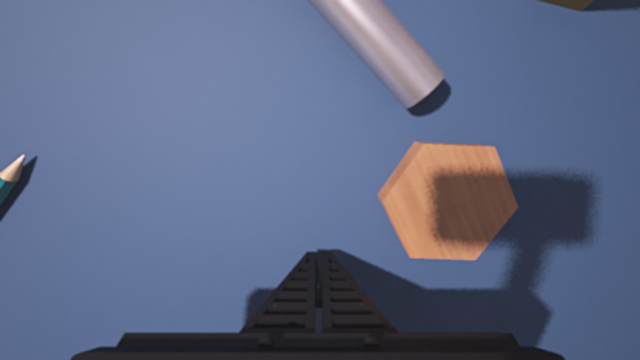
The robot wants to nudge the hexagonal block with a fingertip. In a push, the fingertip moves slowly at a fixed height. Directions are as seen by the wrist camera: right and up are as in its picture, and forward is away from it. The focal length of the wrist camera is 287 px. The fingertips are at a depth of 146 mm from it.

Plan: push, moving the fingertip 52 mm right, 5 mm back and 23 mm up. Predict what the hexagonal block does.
It slides along with almost no turn.

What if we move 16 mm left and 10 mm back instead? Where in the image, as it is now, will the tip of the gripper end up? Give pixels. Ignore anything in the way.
[284, 261]
